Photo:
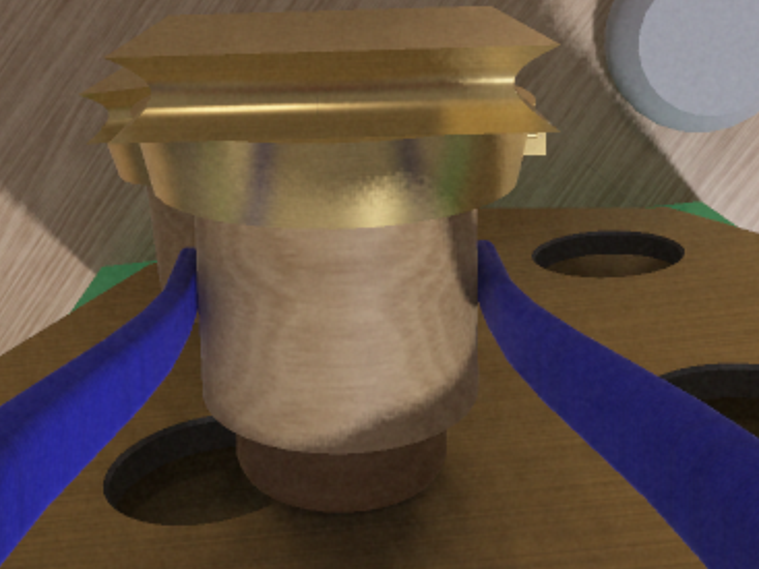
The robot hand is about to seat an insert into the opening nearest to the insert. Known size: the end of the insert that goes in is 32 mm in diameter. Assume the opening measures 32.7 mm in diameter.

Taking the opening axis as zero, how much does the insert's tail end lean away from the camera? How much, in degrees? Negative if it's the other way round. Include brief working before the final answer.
Tip at [341, 454]
50 mm back along its center line: [332, 134]
If it were straight, that would be at [303, 134]
The difference has a component of 2.5 px toward the camera
At about 1.37 px/mm, that's 2.5 / 1.37 = 1.8 mm
Its tail end leans asin(1.8 / 50) = 2° that way, so its tip points away from the camera
=> -2

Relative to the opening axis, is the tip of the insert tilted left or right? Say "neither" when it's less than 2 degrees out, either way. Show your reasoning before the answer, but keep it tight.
Tip at [341, 454]
50 mm back along its center line: [332, 134]
If it were straight, that would be at [303, 134]
The difference has a component of 28.5 px right
At about 6.79 px/mm, that's 28.5 / 6.79 = 4.2 mm
Its tail end leans asin(4.2 / 50) = 5° that way, so its tip points left
=> Left

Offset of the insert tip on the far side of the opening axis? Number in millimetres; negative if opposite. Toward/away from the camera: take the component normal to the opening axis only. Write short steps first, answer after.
Tip at [341, 454], opening at [212, 463]
Gap along the axis ≈ 1.5 mm
Pushed straight in, it lands at [343, 464]
Its miss has a component of 21.3 px toward the camera
Scale that way ≈ 3.19 px/mm
Offset = 21.3 / 3.19 = 6.7 mm
=> -6.7
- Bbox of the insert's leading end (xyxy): [242, 407, 441, 511]
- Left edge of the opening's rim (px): [108, 480]
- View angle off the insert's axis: 61 degrees
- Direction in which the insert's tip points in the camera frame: [0.03, 0.99, 0.14]
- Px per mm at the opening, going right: 6.4
